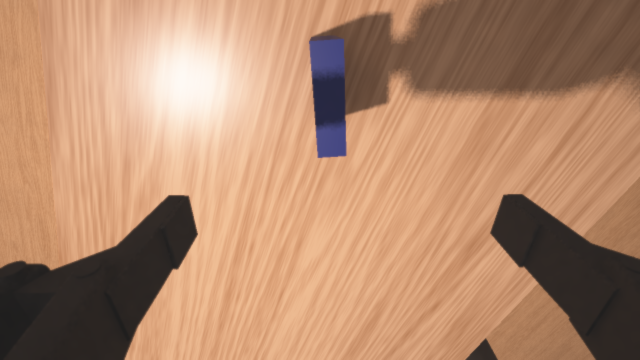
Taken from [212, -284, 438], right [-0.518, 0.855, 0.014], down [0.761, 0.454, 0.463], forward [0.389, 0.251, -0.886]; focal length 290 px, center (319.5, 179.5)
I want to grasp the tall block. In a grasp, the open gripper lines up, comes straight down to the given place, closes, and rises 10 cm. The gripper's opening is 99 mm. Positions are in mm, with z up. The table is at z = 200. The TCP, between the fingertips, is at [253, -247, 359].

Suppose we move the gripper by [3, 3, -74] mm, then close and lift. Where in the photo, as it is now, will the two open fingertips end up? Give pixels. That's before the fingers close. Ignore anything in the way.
[245, 144] and [422, 144]

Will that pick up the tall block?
No.
